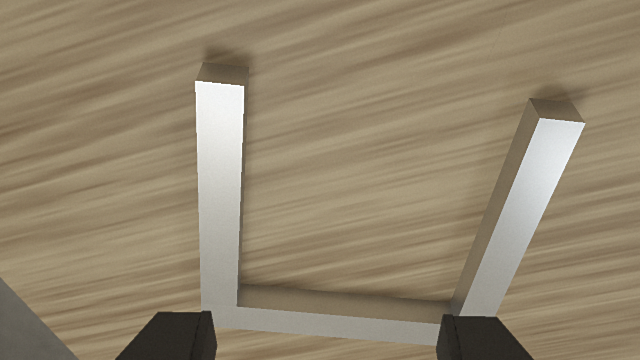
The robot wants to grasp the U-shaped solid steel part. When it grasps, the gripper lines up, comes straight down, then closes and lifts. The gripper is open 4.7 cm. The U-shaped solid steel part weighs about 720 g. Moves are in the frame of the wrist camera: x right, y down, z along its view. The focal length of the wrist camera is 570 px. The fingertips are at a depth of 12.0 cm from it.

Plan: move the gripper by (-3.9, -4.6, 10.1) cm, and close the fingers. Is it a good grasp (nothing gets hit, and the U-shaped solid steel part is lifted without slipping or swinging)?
No.

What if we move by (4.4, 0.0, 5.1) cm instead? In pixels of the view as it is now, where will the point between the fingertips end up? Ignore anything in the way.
(472, 284)

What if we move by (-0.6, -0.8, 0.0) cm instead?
(296, 290)

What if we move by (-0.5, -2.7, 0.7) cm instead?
(303, 199)
